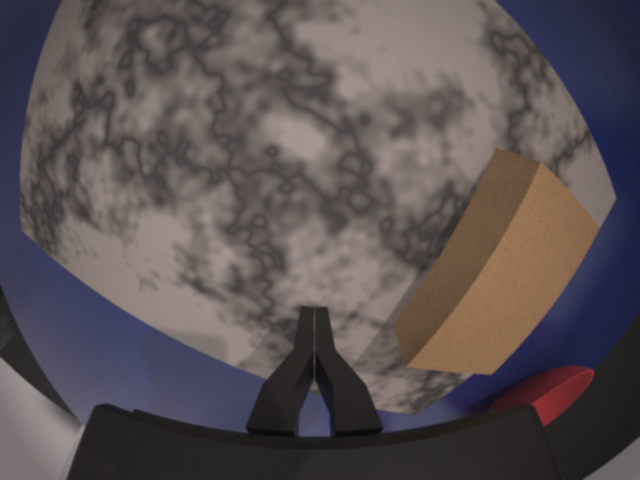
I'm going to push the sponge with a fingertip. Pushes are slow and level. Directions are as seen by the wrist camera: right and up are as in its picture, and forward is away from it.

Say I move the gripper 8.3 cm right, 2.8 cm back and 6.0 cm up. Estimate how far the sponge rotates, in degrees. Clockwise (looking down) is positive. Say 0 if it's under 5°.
14
